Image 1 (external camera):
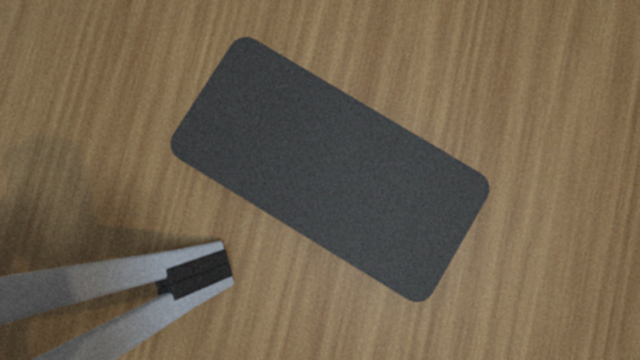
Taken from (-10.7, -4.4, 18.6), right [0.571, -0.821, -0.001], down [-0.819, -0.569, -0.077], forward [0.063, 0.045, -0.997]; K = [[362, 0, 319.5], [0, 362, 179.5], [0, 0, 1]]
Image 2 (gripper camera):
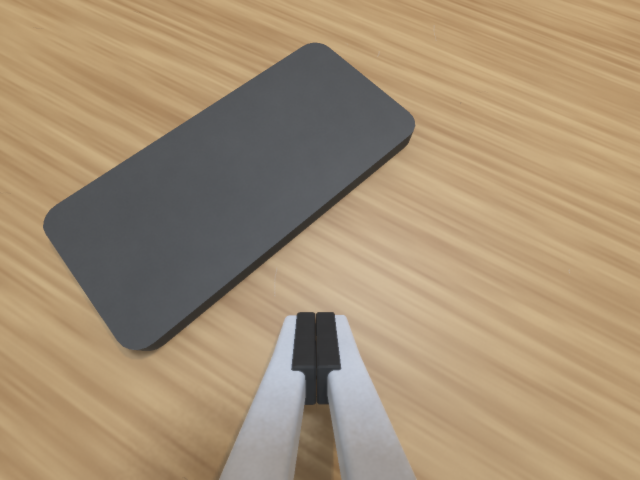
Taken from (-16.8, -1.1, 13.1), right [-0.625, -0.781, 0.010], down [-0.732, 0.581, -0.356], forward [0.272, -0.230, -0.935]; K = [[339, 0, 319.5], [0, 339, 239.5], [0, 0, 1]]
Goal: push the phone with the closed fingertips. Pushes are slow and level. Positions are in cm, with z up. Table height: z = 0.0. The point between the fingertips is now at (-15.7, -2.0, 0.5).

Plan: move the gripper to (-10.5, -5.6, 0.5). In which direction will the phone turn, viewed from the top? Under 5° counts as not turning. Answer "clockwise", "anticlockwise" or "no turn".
anticlockwise
